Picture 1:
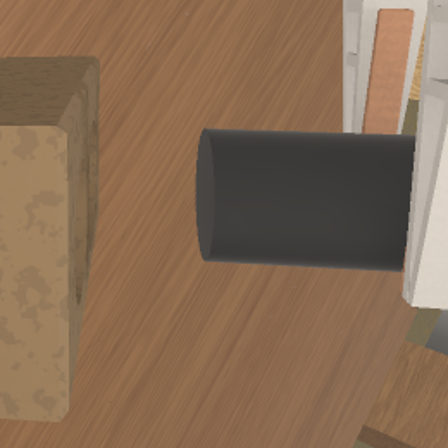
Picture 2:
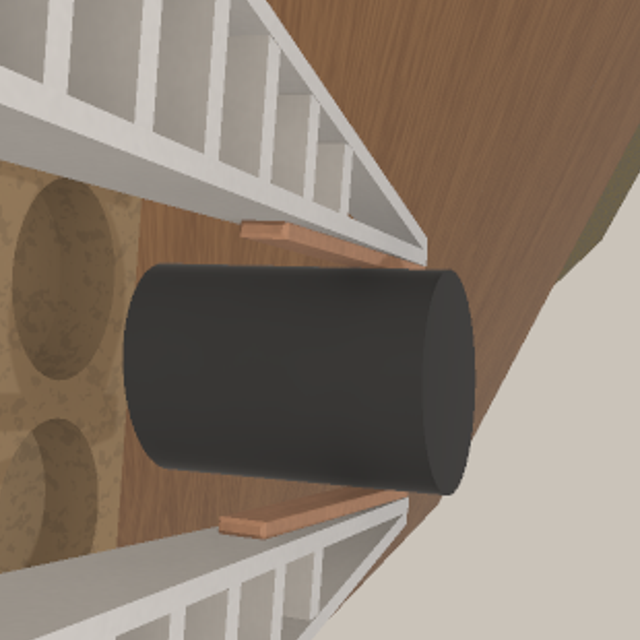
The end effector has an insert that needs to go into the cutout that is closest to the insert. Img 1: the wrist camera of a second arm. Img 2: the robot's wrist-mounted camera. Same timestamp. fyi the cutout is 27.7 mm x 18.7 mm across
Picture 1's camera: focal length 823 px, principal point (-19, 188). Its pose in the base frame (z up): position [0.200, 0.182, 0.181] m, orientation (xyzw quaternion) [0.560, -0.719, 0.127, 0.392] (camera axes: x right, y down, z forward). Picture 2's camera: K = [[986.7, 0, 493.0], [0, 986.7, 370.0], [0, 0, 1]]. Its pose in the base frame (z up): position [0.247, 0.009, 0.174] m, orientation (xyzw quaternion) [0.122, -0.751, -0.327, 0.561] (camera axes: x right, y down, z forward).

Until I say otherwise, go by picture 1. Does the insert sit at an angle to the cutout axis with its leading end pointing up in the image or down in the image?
Up
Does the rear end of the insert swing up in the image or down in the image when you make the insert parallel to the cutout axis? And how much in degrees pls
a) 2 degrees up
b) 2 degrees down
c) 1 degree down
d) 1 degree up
a
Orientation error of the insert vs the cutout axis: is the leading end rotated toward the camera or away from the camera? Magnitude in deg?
2 degrees toward
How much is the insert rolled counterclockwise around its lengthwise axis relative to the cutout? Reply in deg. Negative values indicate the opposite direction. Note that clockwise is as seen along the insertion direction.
14
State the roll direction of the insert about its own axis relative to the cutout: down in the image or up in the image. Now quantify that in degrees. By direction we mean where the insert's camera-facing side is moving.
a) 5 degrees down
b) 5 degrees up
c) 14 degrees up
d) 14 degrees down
d
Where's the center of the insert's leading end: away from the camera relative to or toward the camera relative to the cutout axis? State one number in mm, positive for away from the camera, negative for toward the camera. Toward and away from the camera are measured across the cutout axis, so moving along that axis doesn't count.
-10.4
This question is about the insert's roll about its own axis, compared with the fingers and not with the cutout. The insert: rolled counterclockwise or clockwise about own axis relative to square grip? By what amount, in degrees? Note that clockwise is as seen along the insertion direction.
14 degrees counterclockwise
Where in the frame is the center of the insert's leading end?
(204, 192)
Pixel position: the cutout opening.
(93, 175)
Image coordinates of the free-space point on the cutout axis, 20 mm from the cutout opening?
(213, 176)
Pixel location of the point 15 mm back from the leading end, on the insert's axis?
(304, 197)
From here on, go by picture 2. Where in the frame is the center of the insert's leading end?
(169, 367)
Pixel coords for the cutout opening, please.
(66, 279)
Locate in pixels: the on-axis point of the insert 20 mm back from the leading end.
(306, 375)
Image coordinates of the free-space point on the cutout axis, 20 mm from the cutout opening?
(189, 286)
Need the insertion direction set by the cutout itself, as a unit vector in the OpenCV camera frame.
[-0.94, -0.07, 0.33]
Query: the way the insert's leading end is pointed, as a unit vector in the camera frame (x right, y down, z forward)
[-0.95, -0.05, 0.30]
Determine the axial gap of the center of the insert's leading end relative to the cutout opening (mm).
17.7
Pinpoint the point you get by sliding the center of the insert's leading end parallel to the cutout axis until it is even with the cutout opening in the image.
(62, 358)
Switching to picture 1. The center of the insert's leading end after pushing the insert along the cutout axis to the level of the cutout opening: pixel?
(89, 191)
